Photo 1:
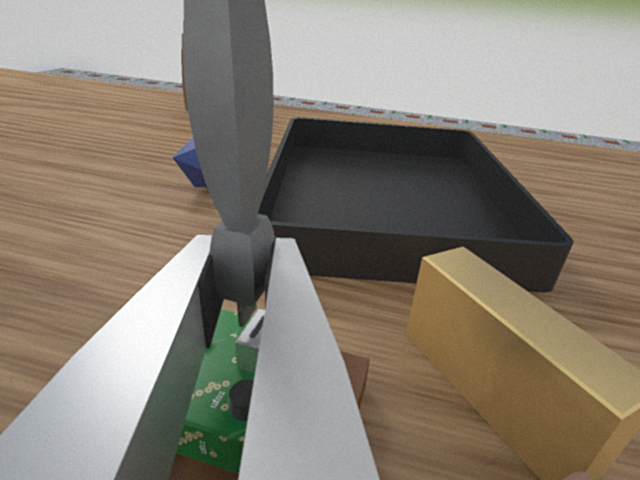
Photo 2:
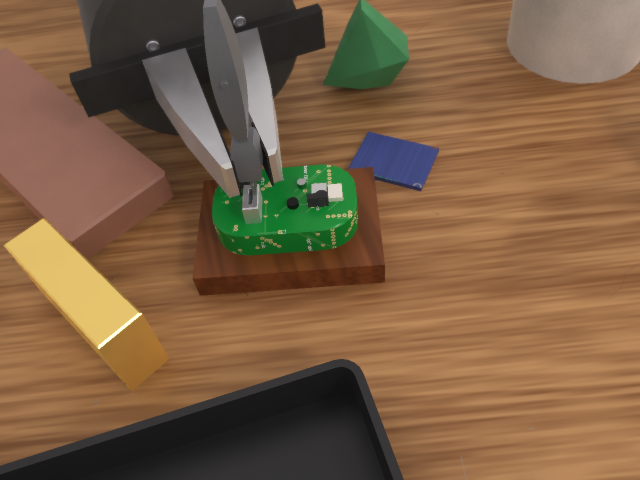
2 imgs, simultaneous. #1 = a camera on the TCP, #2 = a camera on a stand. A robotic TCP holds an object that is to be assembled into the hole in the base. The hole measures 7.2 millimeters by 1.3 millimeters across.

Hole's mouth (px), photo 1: (258, 326)
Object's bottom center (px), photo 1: (248, 316)
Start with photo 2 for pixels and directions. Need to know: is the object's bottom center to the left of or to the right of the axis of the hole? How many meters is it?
0.002 m right
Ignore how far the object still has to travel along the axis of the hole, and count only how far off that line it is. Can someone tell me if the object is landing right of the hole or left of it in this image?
It's landing right of it.
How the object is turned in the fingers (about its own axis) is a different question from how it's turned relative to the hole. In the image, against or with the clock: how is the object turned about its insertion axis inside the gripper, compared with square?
with the clock
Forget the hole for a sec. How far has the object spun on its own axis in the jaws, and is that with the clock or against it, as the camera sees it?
19.3 degrees with the clock
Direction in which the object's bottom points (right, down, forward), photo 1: [-0.06, 0.84, 0.55]
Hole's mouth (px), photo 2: (250, 196)
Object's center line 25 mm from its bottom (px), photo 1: (241, 214)
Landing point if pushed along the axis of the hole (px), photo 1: (248, 326)
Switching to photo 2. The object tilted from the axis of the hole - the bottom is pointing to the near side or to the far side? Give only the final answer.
Near side
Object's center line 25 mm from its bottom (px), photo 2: (241, 131)
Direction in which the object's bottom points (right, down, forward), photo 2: [0.08, 0.64, 0.76]
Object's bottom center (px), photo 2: (255, 188)
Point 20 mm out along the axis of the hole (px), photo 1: (256, 248)
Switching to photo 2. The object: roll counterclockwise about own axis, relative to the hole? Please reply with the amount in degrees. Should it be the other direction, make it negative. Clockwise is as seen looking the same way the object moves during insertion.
-0.6
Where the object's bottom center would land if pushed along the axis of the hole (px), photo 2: (256, 193)
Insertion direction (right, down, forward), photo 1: [-0.07, 0.85, 0.52]
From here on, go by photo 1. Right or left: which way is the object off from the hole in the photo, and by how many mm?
Left, 2 mm
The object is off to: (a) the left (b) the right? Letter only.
a
